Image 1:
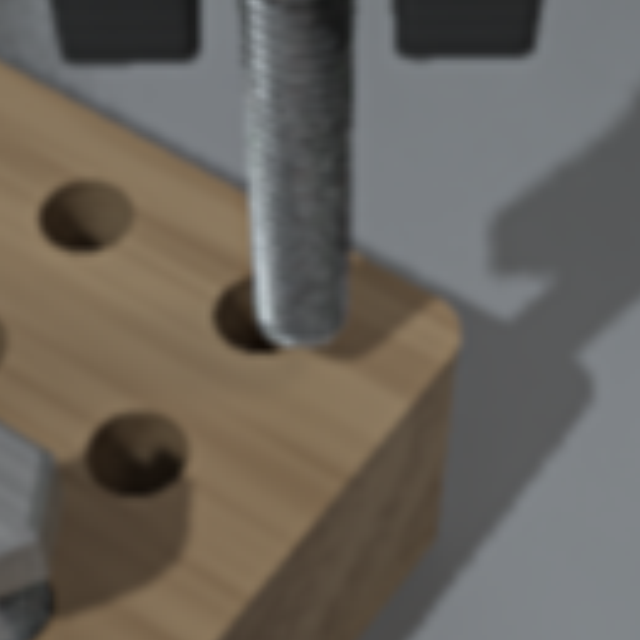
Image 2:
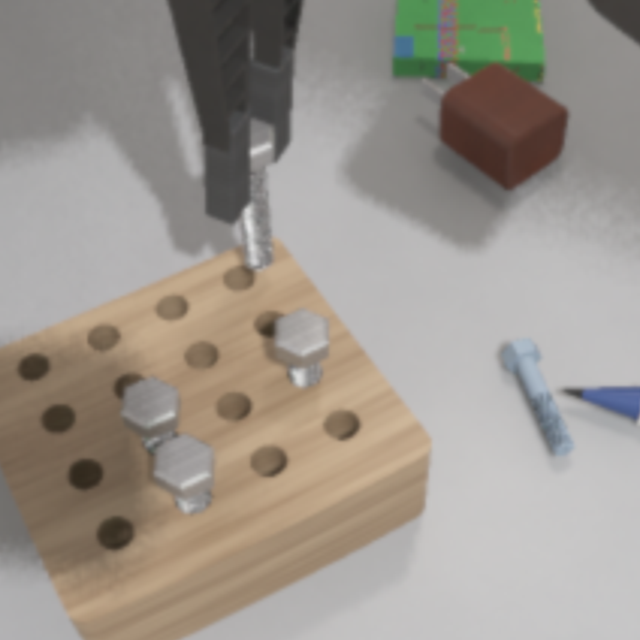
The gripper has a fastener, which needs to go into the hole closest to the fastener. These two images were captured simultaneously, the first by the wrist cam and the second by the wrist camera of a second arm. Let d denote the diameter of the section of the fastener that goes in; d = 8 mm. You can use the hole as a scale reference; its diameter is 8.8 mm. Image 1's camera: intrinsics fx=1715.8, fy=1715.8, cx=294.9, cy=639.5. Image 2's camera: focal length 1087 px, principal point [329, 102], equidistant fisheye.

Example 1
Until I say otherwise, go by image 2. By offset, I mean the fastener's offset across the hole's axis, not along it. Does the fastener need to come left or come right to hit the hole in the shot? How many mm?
Left, 5.9 mm

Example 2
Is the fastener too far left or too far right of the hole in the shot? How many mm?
Right, 5.9 mm

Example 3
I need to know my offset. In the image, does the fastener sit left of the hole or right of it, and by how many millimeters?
Right of it, 5.9 mm
